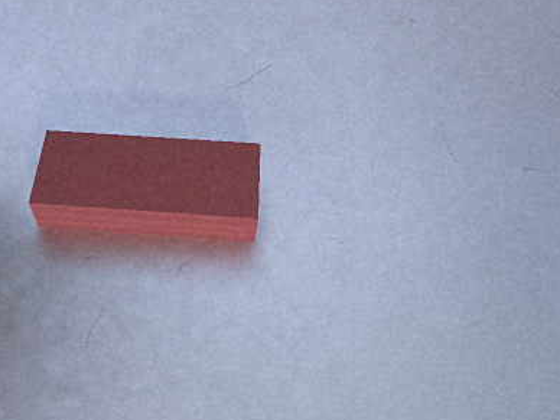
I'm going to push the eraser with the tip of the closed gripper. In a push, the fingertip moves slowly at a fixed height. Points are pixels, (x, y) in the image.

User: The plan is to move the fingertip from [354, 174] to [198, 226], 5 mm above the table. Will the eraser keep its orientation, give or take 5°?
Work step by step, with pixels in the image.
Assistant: In the image, it goes mostly left.
The center of mass is at [148, 185].
The push's line passes below the center of mass.
Pushing left, below the center of mass, turns it clockwise.
Answer: No.
